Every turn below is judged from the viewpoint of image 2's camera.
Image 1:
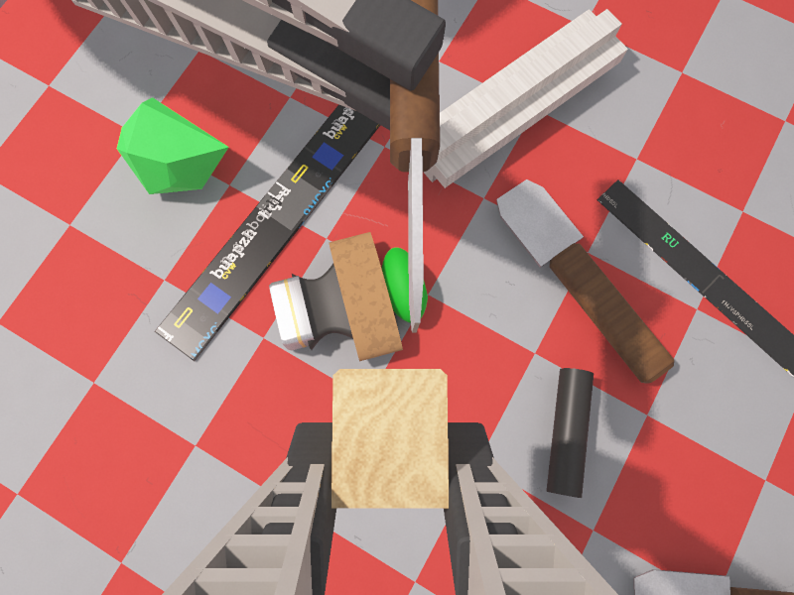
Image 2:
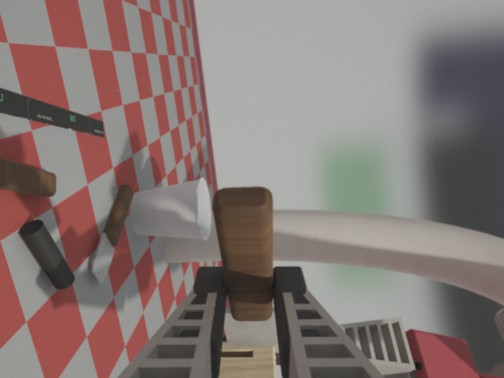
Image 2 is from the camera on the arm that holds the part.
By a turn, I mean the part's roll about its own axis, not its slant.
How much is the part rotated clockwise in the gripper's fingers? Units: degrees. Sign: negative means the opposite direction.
0

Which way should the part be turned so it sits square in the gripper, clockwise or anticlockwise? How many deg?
0 degrees
